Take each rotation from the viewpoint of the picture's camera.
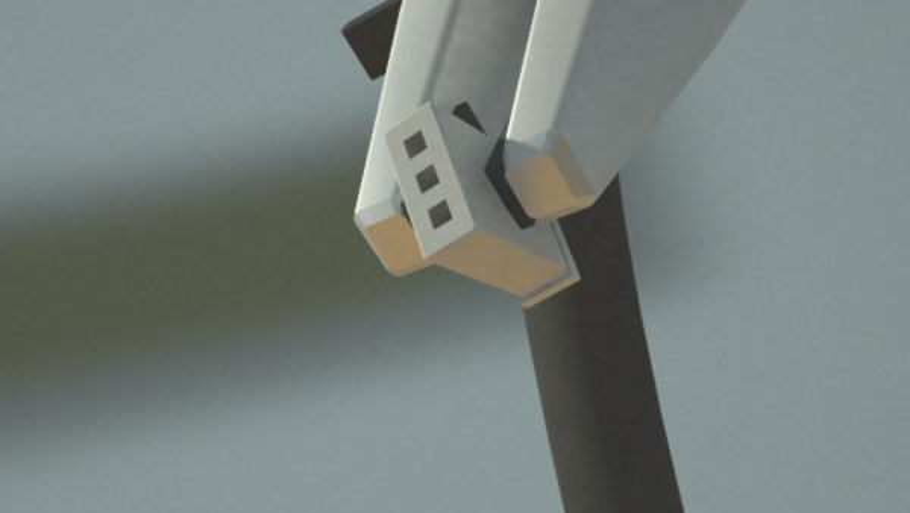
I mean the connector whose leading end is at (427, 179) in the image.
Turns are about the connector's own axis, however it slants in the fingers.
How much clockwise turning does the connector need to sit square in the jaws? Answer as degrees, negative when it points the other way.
11
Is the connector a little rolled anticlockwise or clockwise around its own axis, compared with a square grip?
Anticlockwise
